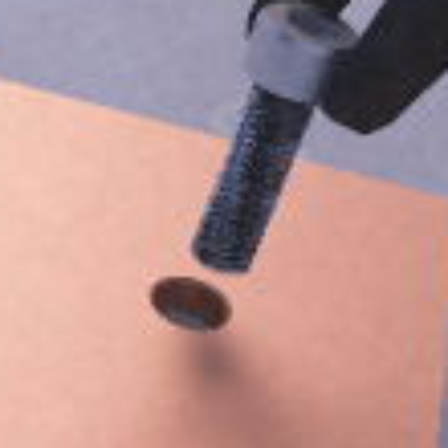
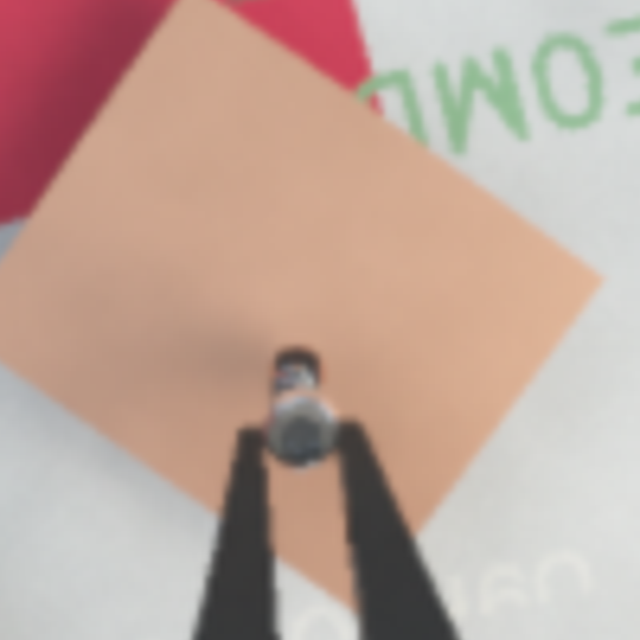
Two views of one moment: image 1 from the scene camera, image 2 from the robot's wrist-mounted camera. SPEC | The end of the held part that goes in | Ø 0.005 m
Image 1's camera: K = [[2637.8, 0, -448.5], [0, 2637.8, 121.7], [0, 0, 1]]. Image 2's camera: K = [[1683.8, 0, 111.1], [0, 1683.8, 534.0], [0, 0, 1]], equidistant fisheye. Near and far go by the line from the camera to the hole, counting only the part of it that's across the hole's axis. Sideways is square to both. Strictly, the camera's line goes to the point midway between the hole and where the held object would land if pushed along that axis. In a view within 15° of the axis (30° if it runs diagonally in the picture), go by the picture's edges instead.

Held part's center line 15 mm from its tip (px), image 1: x=285, y=94
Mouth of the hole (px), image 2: x=296, y=372
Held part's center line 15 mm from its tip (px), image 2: x=298, y=419
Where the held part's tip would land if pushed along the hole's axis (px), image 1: x=204, y=303
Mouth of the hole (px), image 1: x=190, y=303

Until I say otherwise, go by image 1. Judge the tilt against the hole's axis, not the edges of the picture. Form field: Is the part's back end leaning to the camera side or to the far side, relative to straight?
The back end leans 8° to the far side.

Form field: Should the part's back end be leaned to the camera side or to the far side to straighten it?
The back end should be leaned 8° to the camera side.
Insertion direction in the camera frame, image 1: [-0.09, 0.79, 0.60]
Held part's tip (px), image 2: x=292, y=385
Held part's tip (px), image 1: x=219, y=258
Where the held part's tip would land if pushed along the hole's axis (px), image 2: x=294, y=381

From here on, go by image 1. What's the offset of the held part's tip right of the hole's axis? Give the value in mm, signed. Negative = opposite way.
1

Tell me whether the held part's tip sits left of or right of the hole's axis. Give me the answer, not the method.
Right
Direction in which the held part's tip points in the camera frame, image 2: [0.06, -0.33, 0.94]
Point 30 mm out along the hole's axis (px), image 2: x=287, y=402

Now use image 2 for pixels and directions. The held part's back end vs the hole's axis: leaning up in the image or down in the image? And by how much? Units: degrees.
8° down

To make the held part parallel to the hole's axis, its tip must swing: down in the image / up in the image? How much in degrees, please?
8° down
